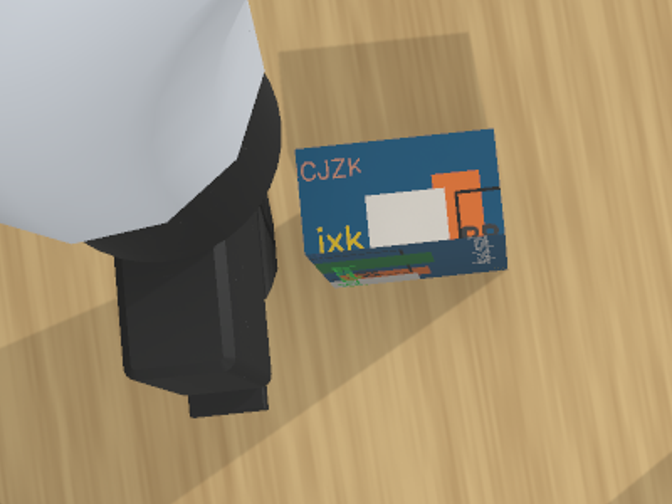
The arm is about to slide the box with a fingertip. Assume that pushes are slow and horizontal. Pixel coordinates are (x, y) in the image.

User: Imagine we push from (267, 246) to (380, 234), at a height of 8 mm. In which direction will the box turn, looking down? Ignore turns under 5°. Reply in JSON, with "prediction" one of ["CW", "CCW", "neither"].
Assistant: {"prediction": "neither"}
